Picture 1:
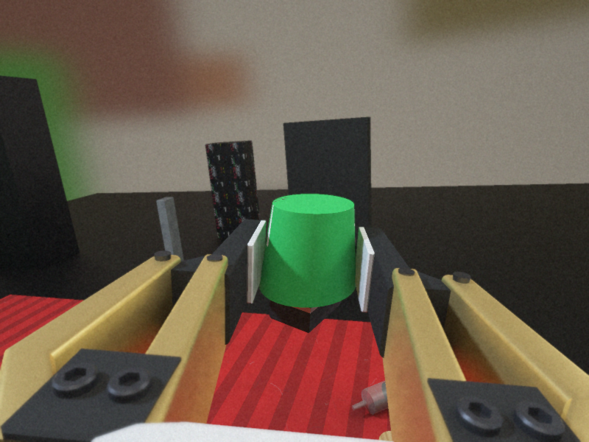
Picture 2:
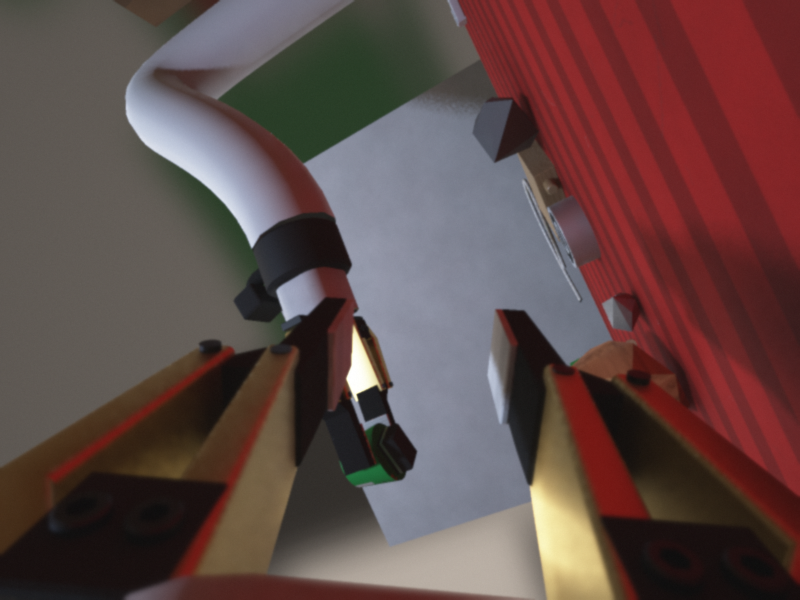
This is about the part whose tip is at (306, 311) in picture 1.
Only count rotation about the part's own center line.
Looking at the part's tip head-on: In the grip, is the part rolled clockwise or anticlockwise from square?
anticlockwise

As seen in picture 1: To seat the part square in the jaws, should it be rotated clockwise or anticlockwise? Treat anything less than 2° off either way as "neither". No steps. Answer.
anticlockwise

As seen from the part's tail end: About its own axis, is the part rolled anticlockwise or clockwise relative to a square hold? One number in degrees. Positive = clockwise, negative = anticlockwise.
28

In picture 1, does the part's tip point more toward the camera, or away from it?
away
